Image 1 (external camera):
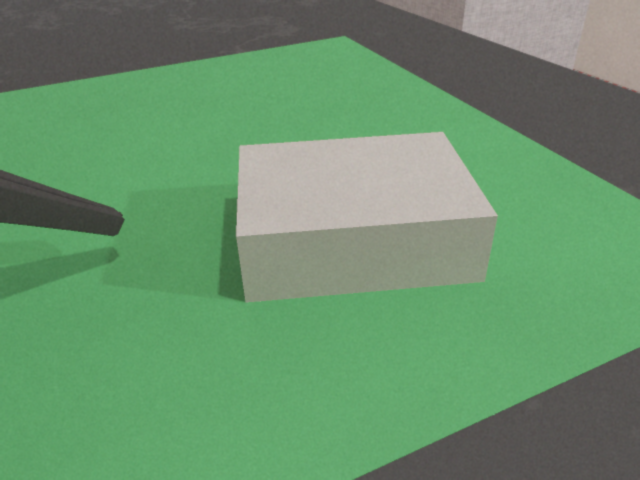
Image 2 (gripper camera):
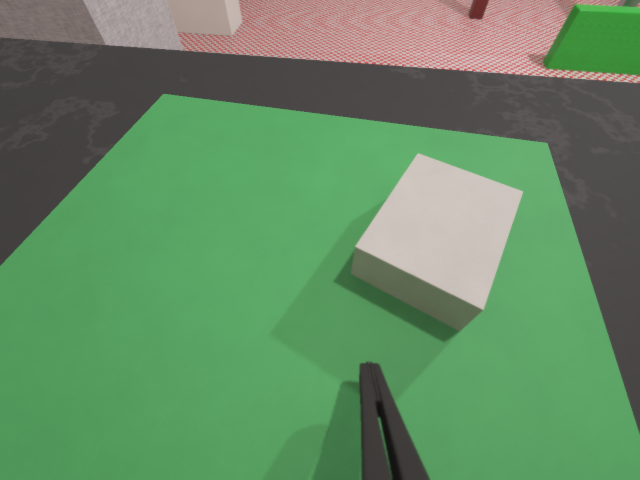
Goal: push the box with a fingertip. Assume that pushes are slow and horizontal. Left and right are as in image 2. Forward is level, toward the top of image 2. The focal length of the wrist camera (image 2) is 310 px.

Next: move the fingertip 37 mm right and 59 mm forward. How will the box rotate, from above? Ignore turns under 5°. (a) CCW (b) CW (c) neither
c

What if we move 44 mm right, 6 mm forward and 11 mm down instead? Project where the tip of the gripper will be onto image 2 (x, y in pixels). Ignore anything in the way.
(463, 359)
